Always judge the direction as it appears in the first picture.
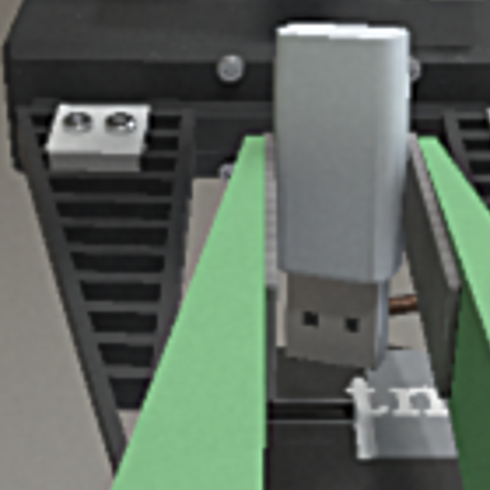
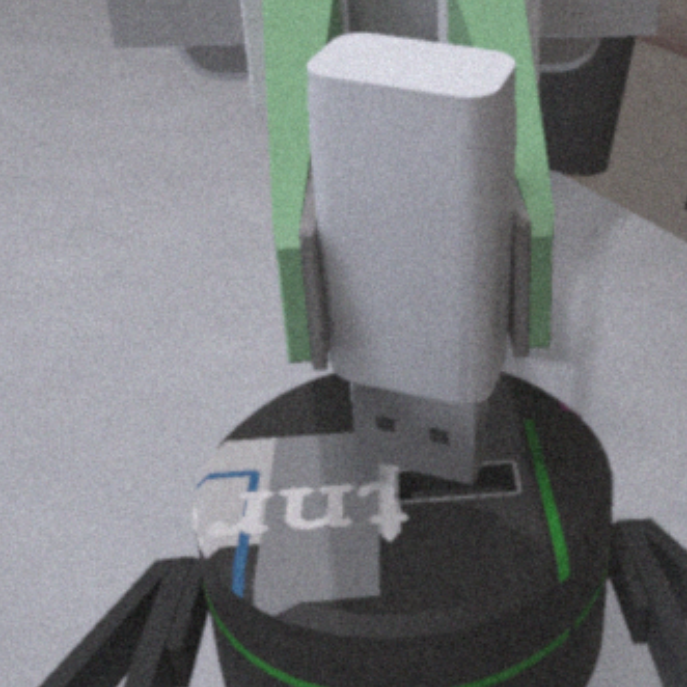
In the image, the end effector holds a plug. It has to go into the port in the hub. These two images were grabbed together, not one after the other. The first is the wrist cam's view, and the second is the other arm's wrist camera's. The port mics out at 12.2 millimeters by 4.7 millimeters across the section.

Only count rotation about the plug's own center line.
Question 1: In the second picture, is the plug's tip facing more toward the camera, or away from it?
Away

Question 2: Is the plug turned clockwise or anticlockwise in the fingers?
Clockwise
